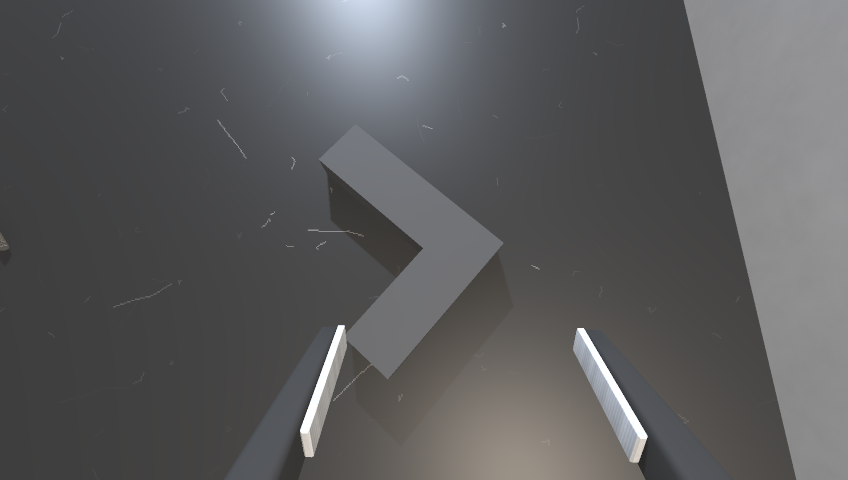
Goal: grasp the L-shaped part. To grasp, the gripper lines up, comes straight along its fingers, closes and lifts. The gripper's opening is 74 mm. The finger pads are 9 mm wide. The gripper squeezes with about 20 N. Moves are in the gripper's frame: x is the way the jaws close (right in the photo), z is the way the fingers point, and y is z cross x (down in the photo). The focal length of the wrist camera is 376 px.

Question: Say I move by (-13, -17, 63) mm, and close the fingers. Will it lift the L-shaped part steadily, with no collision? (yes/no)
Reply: no

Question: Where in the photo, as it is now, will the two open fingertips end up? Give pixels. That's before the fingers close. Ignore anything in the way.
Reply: (342, 216) and (503, 217)

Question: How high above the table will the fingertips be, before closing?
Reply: 22 mm

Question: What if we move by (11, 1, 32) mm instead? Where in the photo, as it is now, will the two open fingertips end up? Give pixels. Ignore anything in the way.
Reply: (388, 286) and (573, 288)

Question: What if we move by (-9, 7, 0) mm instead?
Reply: (320, 353) and (542, 356)

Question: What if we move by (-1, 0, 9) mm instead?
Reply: (347, 319) and (561, 321)

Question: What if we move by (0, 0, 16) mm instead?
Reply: (355, 307) and (558, 309)

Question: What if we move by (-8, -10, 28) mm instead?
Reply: (338, 268) and (531, 269)

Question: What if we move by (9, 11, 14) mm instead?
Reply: (379, 334) and (579, 336)

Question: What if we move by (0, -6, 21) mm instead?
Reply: (356, 287) and (557, 289)

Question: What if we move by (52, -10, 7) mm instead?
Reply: (506, 300) and (733, 303)
